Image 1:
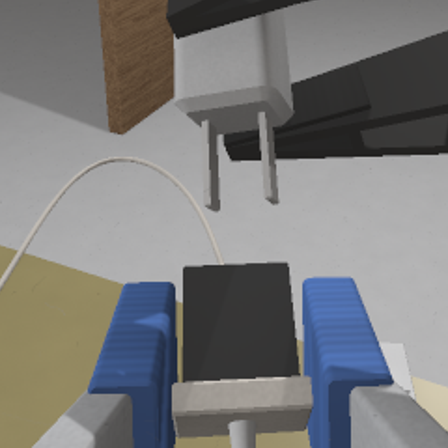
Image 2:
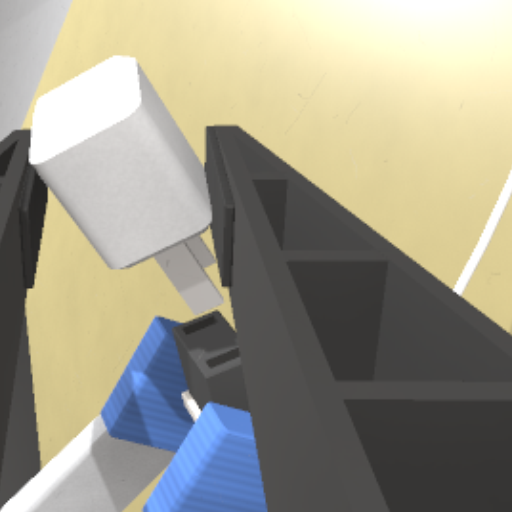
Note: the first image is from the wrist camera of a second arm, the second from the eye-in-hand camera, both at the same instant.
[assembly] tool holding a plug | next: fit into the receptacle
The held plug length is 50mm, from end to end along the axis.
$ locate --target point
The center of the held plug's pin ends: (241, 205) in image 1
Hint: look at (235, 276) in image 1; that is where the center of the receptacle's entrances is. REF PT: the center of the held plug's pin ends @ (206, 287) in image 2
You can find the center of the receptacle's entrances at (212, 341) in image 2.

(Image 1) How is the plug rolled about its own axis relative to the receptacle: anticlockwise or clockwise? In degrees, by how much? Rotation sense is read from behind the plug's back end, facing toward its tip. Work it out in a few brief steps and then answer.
Across its tip, its midline runs from (208, 209) to (275, 201)
Matched to the receptacle, that would run from (206, 207) to (276, 204)
So it's rolled about 18° clockwise
Answer: clockwise, 18°

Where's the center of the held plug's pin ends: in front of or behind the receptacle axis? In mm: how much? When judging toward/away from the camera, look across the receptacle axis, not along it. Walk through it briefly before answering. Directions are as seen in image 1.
Image 1: tip at (241, 205), receptacle at (235, 276)
Image 2: tip at (206, 287), receptacle at (212, 341)
Let g be the gap along the axis, d the offset away from image 1's camera, and s the offset to the right in image 1
s ≈ 1.9 mm
In image 1 it looks 13.2 mm out along the axis: 0.92 g - 0.39 d = 13.2
In image 2 it looks 1.5 mm across the axis (right is positive): 0.98 d + 0.22 s = 1.5
Solving: g = 14.8 mm, d = 1.1 mm
Answer: behind, 1.1 mm

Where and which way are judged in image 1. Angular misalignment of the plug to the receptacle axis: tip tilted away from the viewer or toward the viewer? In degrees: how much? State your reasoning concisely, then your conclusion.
Tip at (241, 205)
30 mm back along its center line: (234, 69)
If it were straight, that would be at (234, 89)
The difference has a component of 23.7 px toward the viewer
At about 2.73 px/mm, that's 23.7 / 2.73 = 8.7 mm
Its back end leans asin(8.7 / 30) = 17° that way, so its tip points away from the viewer
Answer: away, 17°
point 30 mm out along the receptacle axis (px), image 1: (229, 140)
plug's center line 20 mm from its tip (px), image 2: (157, 217)
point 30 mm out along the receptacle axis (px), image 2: (181, 221)
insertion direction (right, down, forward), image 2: [0.28, 0.85, 0.45]
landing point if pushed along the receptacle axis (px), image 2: (220, 344)
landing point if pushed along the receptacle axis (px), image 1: (245, 278)

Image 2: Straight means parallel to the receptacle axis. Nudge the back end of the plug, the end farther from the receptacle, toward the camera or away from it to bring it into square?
Away from it
